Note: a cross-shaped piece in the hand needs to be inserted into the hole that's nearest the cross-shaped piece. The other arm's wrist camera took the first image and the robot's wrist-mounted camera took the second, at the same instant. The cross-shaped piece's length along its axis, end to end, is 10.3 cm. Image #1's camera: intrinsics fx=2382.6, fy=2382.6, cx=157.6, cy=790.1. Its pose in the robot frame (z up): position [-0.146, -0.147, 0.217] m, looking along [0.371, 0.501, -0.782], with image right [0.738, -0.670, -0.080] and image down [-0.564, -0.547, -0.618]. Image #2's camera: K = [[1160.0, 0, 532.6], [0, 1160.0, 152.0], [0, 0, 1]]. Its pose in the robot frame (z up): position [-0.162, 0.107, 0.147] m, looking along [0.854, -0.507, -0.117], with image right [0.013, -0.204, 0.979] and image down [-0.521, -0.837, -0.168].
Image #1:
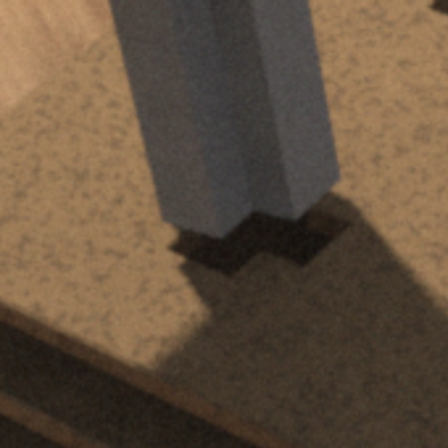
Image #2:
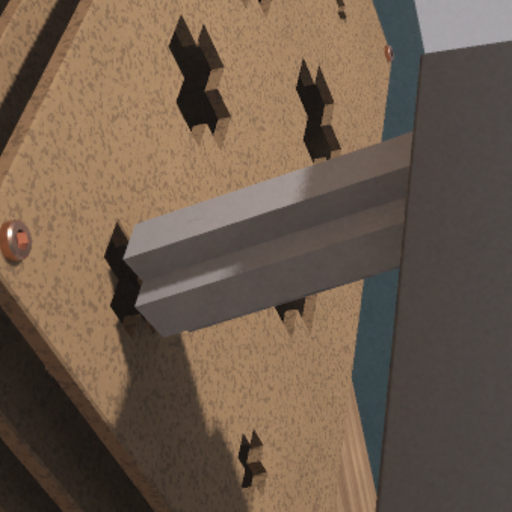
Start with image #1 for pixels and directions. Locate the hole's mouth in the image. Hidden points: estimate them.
(253, 212)

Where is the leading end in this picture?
(247, 182)

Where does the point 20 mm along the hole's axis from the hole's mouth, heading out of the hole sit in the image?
(244, 50)

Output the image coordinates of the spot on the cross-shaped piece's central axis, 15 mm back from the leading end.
(219, 51)

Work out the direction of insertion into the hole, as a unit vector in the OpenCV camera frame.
[0.08, 0.62, 0.78]

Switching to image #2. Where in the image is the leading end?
(162, 279)

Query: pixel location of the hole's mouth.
(136, 278)

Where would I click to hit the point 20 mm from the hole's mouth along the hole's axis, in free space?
(252, 259)

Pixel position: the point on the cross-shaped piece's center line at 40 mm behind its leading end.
(382, 208)

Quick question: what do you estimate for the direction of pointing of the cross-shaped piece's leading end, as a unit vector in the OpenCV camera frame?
[-0.93, 0.30, 0.22]

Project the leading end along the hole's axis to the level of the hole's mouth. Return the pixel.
(135, 283)

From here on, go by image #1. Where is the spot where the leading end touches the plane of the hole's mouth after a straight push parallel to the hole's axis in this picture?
(249, 218)

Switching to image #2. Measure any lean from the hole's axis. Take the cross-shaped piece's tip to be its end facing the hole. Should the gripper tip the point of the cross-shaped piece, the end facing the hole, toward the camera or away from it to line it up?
Toward the camera

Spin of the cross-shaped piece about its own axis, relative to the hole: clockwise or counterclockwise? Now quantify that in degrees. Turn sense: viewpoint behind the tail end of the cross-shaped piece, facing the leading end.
0°

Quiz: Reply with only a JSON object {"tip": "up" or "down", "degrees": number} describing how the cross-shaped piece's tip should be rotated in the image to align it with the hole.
{"tip": "up", "degrees": 8}

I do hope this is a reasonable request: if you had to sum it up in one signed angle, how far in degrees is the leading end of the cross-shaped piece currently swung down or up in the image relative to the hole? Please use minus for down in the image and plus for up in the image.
-8°

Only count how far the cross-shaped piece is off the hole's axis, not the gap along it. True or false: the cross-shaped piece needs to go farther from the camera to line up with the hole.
True
